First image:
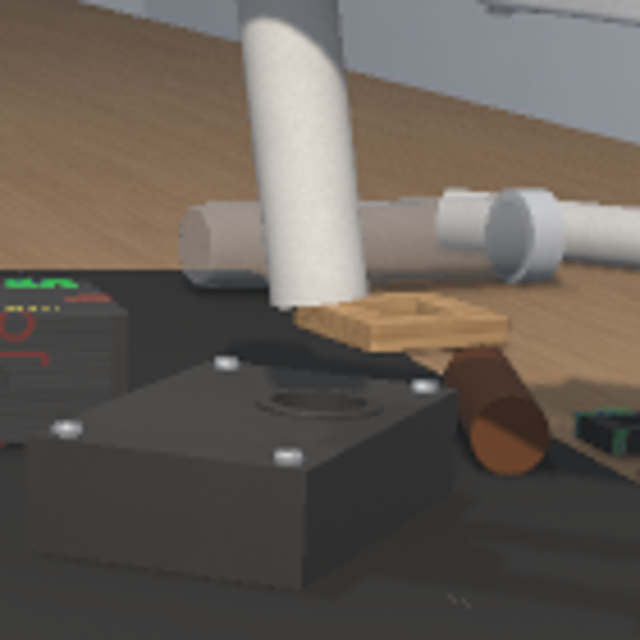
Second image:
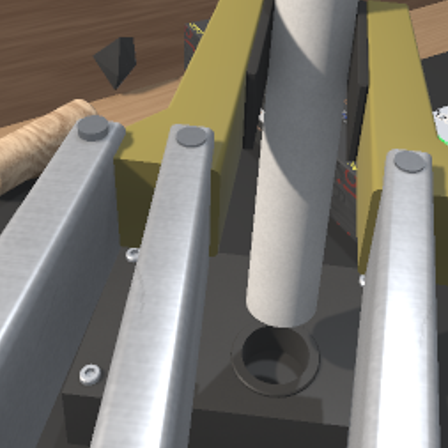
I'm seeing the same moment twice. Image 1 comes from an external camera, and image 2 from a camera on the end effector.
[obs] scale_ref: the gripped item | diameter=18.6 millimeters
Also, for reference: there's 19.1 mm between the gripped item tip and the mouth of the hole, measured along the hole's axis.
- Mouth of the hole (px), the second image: (275, 353)
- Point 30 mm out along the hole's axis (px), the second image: (284, 274)
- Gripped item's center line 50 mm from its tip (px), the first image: (289, 25)
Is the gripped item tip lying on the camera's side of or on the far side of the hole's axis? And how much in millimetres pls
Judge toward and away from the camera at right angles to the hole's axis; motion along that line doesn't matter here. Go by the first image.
Far side, 0.3 mm
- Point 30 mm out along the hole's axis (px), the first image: (326, 242)
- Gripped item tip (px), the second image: (281, 302)
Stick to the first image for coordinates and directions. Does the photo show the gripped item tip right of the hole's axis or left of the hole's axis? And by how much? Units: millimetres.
Left, 0.8 mm
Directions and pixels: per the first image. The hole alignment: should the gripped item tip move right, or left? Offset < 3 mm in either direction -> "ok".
ok
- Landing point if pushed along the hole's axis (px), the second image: (276, 350)
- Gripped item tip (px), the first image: (319, 300)
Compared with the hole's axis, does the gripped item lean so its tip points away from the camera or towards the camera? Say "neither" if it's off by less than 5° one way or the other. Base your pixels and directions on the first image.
neither
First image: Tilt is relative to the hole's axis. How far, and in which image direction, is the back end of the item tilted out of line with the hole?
9° to the left
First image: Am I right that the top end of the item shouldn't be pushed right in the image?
No
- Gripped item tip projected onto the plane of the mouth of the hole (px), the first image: (315, 400)
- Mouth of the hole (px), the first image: (319, 400)
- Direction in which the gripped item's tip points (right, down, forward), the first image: [0.11, 0.95, 0.29]
